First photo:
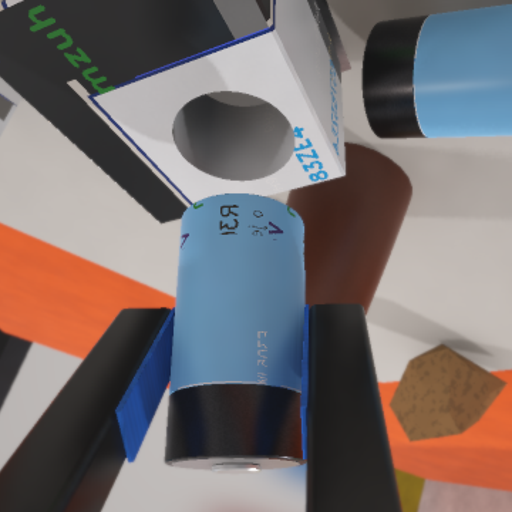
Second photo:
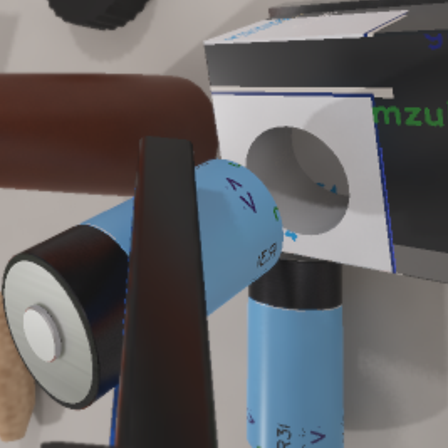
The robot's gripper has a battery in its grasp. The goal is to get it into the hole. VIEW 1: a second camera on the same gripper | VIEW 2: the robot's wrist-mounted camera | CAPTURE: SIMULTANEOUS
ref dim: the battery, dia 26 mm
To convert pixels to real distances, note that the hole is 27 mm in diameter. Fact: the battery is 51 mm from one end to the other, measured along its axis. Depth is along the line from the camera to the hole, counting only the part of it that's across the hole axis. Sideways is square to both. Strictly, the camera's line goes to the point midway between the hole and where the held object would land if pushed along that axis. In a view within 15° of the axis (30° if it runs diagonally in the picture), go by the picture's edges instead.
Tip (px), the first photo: [243, 226]
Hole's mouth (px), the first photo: [234, 140]
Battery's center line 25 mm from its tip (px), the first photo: [240, 336]
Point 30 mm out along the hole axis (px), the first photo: [227, 256]
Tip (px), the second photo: [233, 216]
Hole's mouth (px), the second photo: [294, 181]
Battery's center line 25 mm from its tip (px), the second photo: [153, 265]
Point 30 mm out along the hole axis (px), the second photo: [225, 236]
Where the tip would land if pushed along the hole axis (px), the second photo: [278, 181]
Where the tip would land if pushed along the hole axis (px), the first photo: [246, 153]
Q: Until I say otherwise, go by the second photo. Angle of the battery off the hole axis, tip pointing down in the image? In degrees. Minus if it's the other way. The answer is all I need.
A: 4
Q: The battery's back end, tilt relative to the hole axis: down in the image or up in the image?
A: Up
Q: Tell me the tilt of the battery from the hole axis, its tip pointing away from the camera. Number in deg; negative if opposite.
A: -3
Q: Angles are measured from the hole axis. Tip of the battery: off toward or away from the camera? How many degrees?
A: Toward, 3°
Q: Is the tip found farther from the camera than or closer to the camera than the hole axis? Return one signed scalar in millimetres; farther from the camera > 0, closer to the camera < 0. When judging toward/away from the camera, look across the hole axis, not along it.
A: 4
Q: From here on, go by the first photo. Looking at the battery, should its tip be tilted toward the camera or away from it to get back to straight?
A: away
